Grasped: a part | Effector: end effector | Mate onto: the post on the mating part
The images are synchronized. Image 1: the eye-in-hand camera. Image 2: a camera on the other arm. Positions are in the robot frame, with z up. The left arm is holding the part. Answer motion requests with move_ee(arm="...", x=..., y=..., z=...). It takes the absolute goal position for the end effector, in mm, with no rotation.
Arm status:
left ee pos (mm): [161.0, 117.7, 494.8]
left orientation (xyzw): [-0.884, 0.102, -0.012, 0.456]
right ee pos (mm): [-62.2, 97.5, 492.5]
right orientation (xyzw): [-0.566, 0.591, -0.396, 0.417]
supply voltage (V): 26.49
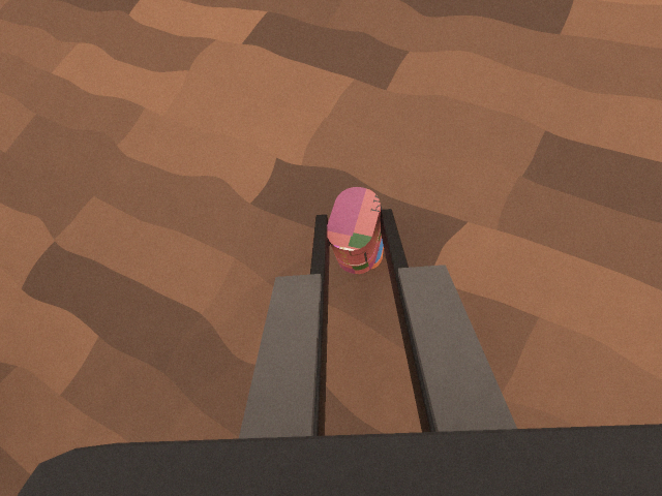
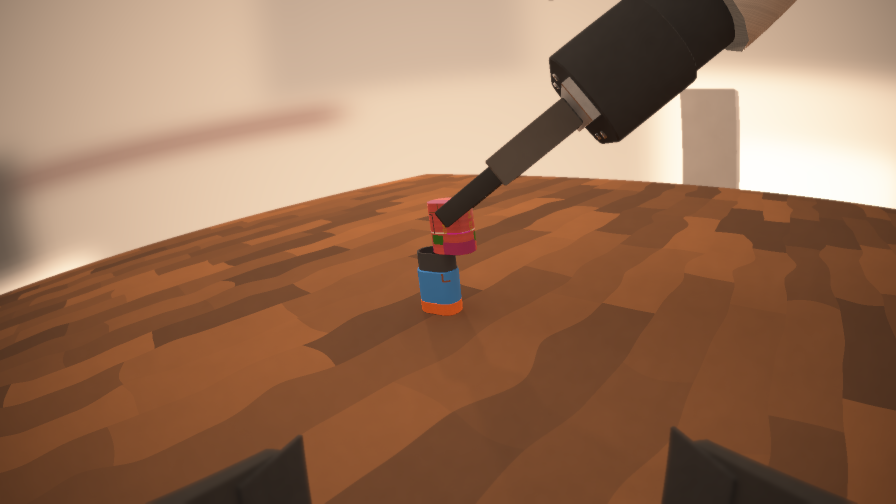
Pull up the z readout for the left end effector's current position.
494.8 mm
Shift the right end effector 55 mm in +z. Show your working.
Now at [-62.2, 97.5, 492.5]
Move by [0.0, 0.0, 55.0]
x: -62.2 + 0.0 = -62.2
y: 97.5 + 0.0 = 97.5
z: 492.5 + 55.0 = 547.5
Final answer: move_ee(arm="right", x=-62.2, y=97.5, z=547.5)
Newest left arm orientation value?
[-0.884, 0.102, -0.012, 0.456]
